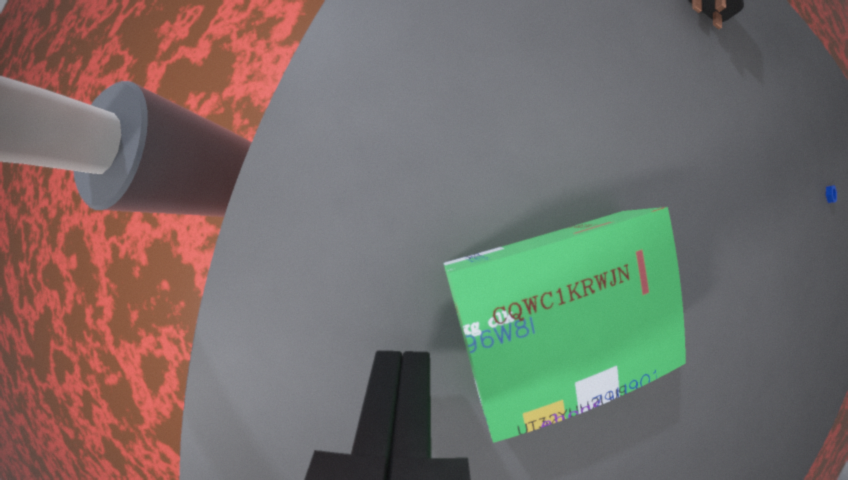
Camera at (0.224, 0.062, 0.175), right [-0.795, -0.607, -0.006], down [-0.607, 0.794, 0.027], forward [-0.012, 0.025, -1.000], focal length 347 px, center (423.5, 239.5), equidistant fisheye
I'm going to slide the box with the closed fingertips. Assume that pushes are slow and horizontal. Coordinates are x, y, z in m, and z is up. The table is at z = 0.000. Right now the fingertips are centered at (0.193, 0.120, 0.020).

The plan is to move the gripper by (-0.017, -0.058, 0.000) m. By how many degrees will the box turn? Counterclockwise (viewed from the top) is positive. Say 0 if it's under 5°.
-19

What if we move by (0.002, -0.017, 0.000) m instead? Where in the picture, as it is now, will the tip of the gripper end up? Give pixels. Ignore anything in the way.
(420, 340)

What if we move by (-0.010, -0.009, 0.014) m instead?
(431, 379)

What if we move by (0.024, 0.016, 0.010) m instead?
(338, 370)
